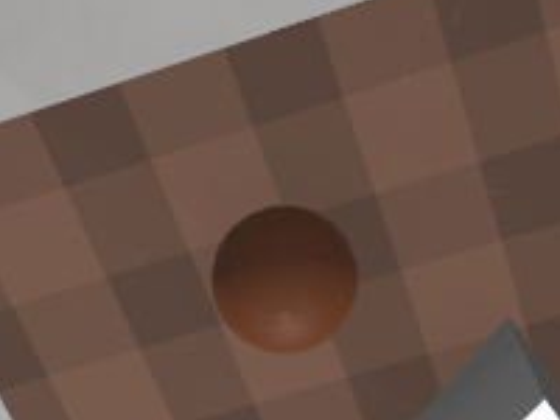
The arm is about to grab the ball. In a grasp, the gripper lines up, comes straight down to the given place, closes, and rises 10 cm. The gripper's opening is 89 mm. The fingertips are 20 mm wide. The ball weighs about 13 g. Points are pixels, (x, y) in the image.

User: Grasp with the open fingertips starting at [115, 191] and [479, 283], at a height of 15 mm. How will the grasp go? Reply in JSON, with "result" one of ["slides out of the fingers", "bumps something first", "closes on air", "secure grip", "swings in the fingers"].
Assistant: {"result": "secure grip"}
